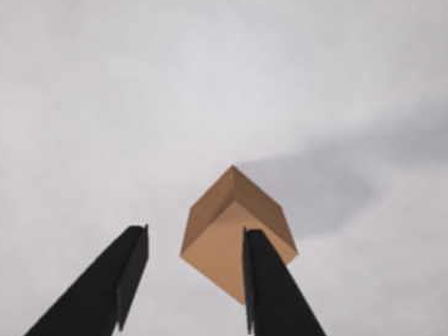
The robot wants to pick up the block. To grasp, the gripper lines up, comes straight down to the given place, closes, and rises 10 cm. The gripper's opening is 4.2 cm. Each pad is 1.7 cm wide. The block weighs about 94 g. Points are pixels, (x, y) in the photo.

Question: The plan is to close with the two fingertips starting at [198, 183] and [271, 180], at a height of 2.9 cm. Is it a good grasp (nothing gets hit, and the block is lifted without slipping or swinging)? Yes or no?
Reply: No
